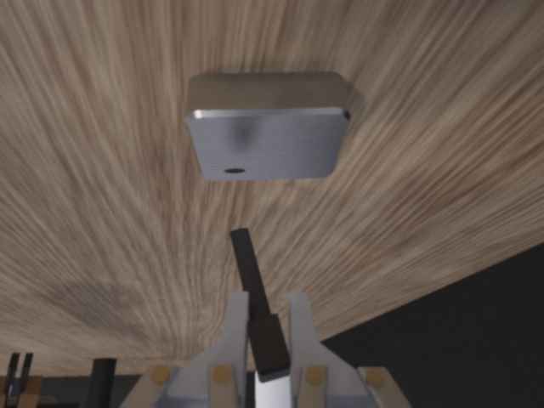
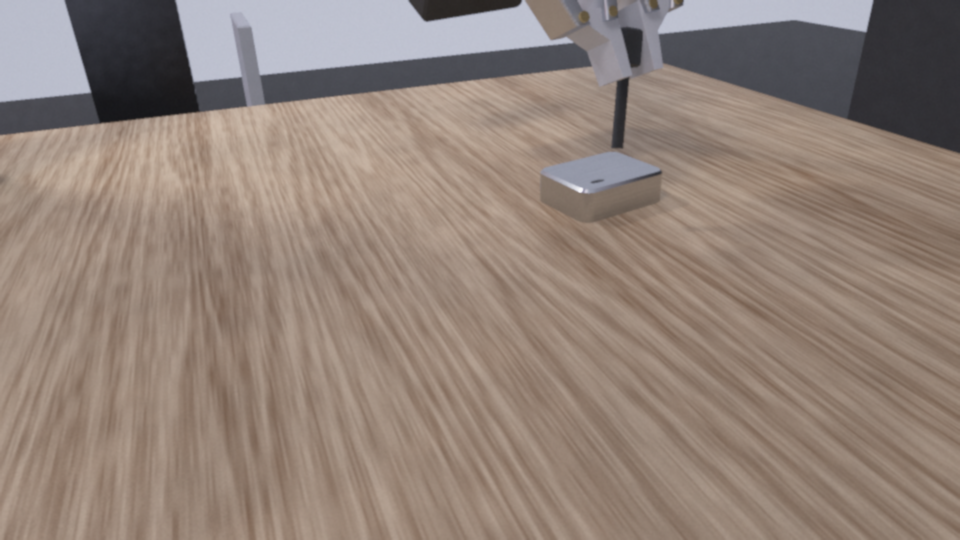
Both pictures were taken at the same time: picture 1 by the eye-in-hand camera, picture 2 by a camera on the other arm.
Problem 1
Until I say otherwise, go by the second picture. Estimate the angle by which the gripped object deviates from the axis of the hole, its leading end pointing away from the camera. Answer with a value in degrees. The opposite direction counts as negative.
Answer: -18
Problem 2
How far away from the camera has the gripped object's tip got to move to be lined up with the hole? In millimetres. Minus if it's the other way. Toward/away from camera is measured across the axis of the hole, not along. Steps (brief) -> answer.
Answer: The second picture: leading end at (617, 148), hole at (597, 181)
The first picture: leading end at (238, 230), hole at (234, 170)
Let g be the gap along the axis, d the offset away from the second picture's camera, and s the offset to the right in the second picture
s ≈ 8.1 mm
In the second picture it looks 15.0 mm out along the axis: 0.94 g + 0.35 d = 15.0
In the first picture it looks 21.9 mm out along the axis: 0.85 g - 0.42 d + 0.32 s = 21.9
Solving: g = 18.9 mm, d = -7.8 mm
Answer: 7.8
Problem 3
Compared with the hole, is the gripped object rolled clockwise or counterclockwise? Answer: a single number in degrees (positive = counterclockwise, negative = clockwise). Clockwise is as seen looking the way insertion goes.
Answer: 0
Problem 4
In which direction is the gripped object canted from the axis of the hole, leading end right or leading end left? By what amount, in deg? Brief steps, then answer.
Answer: Leading end at (617, 148)
50 mm back along its center line: (627, 32)
If it were straight, that would be at (624, 33)
The difference has a component of 3.1 px right
At about 2.38 px/mm, that's 3.1 / 2.38 = 1.3 mm
Its rear end leans asin(1.3 / 50) = 1° that way, so its leading end points left
Answer: 1° left
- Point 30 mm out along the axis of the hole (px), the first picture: (233, 248)
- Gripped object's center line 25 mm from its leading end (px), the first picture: (254, 291)
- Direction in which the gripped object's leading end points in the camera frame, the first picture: [-0.26, -0.73, 0.63]
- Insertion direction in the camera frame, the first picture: [-0.04, -0.88, 0.48]
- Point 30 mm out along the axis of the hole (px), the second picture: (600, 119)
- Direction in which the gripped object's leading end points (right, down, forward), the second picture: [-0.05, 0.98, 0.19]
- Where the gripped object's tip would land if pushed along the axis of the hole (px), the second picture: (614, 187)
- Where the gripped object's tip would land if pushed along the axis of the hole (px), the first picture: (239, 185)
